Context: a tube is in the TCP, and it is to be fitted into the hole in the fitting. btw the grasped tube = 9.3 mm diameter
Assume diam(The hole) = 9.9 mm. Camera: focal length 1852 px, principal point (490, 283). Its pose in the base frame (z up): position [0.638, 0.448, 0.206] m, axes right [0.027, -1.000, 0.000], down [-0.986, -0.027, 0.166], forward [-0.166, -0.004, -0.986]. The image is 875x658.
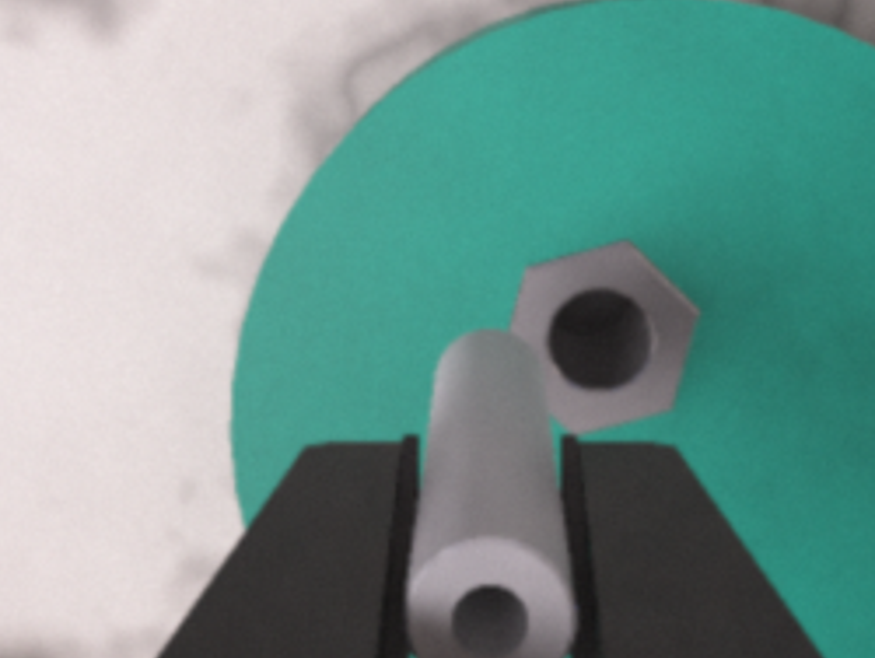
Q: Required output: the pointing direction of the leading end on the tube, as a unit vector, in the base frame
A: [0.00, 0.00, -1.00]

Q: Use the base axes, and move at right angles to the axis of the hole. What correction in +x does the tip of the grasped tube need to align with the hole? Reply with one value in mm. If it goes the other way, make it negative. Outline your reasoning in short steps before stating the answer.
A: Move right ≈ 10.5 mm, along [0.03, -1.00, 0.00]
Move down in the image ≈ 0.2 mm, along [-1.00, -0.03, 0.00]
x: 10.5 × 0.03 + 0.2 × -1.0 = 0.1 mm
=> 0.1

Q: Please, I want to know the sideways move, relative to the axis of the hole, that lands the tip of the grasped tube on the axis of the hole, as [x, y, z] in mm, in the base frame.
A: [0.1, -10.5, 0.0]

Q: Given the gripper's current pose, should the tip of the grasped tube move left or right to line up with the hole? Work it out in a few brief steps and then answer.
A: Leading end at (489, 382), hole at (600, 340)
Gap along the axis ≈ 18.8 mm
Pushed straight in, it lands at (489, 338)
Its miss has a component of 110.3 px left
Scale that way ≈ 10.55 px/mm
Offset = 110.3 / 10.55 = 10.5 mm
=> right
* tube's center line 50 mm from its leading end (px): (489, 569)
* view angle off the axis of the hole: 12°
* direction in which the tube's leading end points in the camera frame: [0.00, -0.17, 0.99]
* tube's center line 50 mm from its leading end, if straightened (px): (489, 569)
